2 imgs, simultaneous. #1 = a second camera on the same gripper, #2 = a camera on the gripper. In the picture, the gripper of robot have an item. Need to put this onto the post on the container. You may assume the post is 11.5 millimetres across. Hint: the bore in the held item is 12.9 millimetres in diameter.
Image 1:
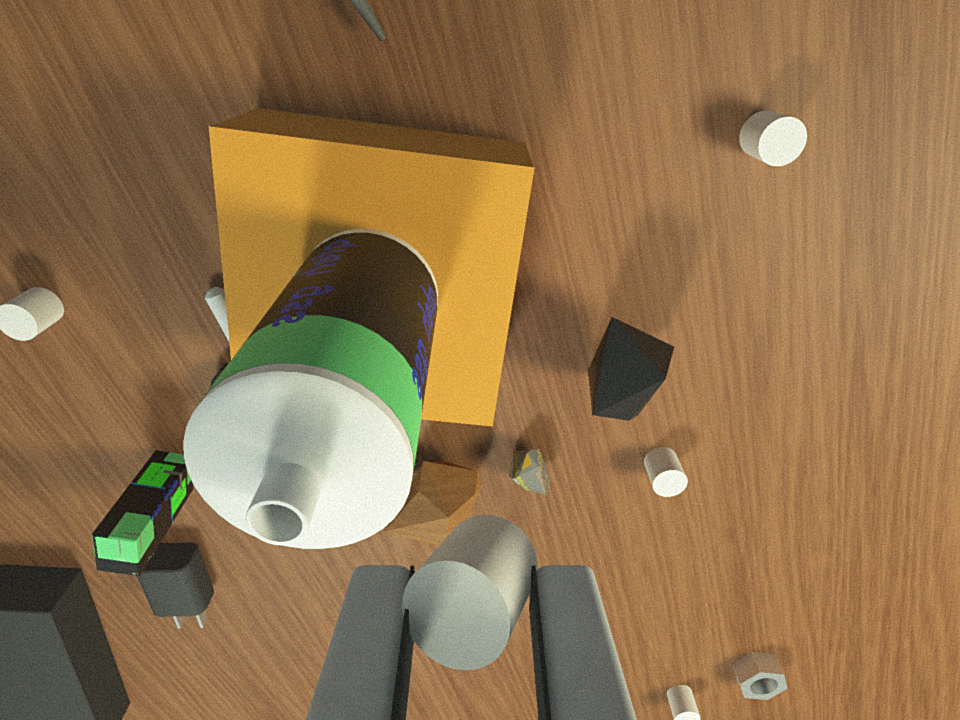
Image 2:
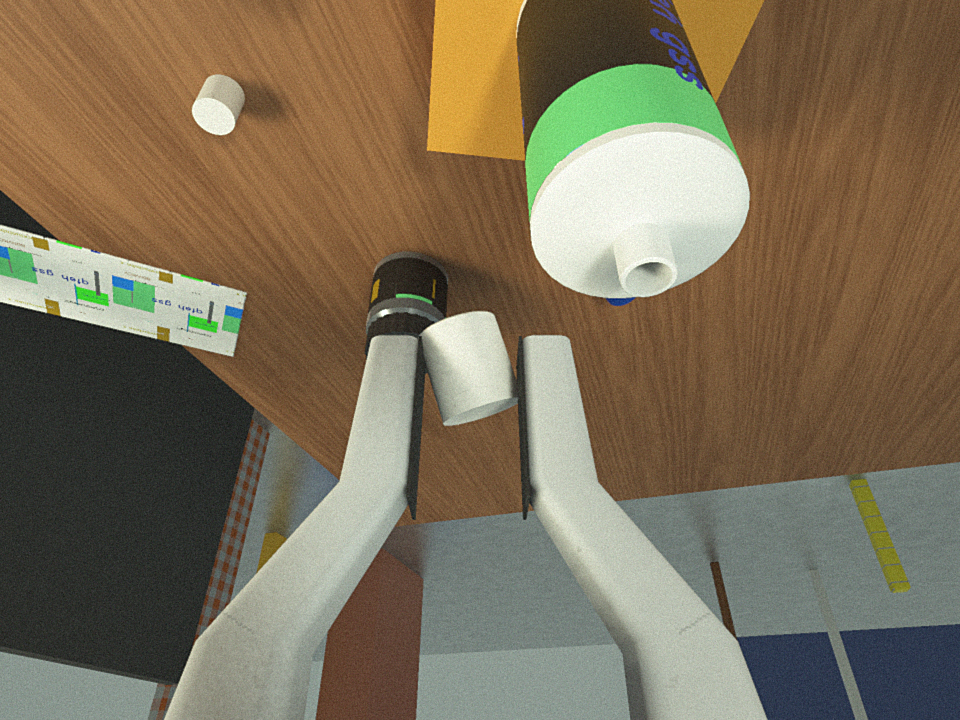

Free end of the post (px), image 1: (276, 523)
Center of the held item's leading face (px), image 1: (491, 560)
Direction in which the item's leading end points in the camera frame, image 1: [0.31, -0.12, 0.94]
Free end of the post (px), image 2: (648, 278)
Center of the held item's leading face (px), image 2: (456, 327)
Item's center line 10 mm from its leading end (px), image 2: (471, 375)
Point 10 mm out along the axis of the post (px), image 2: (657, 316)
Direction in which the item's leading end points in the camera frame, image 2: [-0.31, -0.92, 0.23]
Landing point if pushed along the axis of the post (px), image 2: (457, 287)
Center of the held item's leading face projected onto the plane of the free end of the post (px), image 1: (490, 513)
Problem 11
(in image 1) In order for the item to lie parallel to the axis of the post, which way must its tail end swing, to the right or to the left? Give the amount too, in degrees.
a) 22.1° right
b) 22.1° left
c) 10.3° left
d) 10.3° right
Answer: a
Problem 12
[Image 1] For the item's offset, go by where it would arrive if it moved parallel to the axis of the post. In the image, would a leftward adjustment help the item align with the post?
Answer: Yes
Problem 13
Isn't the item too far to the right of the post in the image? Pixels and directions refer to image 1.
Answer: Yes
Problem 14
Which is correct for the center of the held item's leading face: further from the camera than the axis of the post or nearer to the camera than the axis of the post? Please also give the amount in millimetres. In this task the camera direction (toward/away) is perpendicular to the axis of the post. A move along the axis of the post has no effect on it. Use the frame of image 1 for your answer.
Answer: 11.0 mm nearer
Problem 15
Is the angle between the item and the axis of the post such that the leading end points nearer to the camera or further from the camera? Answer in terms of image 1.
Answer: Further
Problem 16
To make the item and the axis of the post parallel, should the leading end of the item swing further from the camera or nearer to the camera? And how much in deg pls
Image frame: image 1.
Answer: 17.8° nearer
